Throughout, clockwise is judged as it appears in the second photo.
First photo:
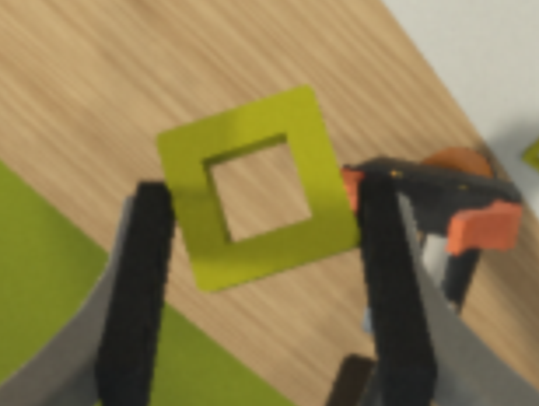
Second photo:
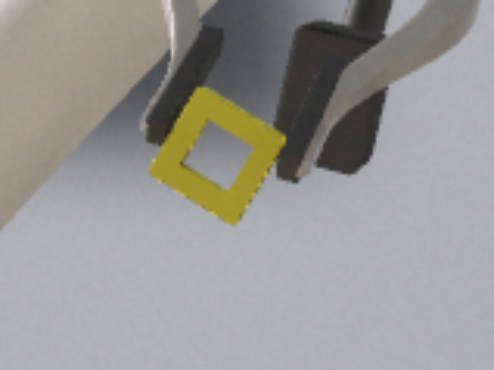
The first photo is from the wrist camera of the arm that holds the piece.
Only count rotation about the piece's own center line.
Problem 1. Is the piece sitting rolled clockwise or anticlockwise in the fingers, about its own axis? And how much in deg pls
17° clockwise
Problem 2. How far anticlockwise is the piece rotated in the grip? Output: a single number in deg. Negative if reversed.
-17
